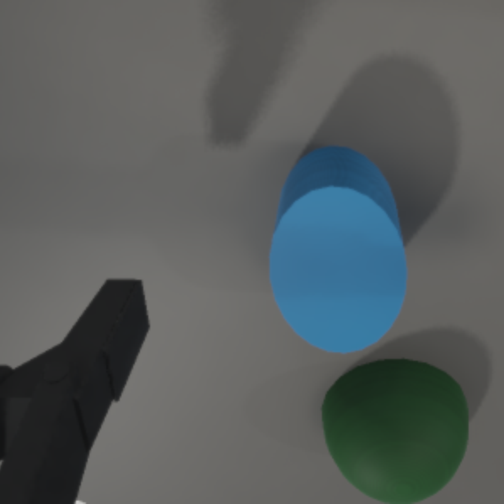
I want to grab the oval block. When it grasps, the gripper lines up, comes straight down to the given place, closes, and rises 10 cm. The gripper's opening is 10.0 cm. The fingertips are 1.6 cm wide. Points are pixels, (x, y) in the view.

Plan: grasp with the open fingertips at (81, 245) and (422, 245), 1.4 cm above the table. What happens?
It's held firmly, and lifts cleanly.
